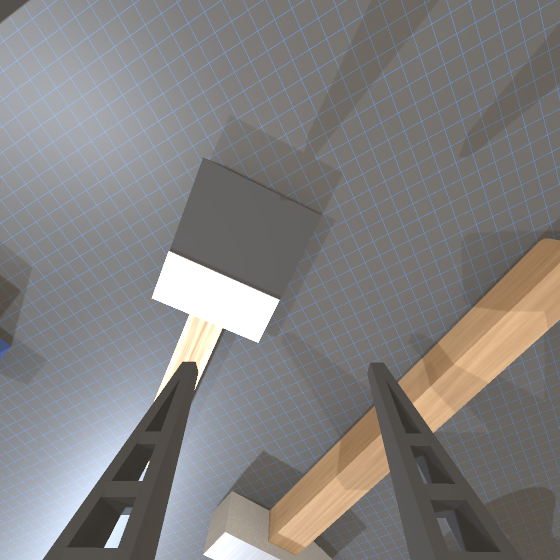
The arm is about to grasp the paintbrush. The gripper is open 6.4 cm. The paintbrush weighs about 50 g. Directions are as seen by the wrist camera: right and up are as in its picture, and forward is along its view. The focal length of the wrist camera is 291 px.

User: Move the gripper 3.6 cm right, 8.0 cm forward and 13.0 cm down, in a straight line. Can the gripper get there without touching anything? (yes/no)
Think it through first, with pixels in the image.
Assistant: Path of the gripper's tip: (282, 367) to (336, 531)
Height above the table: 5.3 cm to 1.4 cm
After 14.4 cm, a finger hits the hammer at (282, 528).
Answer: no

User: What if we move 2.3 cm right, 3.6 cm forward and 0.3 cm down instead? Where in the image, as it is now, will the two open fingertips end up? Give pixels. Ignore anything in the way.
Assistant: (263, 351) and (392, 351)

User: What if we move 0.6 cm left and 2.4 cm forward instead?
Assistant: (199, 351) and (339, 351)

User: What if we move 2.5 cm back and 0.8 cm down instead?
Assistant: (173, 421) and (394, 422)

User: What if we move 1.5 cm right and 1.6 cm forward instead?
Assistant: (243, 355) and (392, 356)

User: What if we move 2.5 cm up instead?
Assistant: (197, 299) and (368, 300)

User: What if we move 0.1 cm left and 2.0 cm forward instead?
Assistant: (207, 353) and (352, 354)

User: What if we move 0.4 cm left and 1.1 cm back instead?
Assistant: (175, 376) and (365, 377)
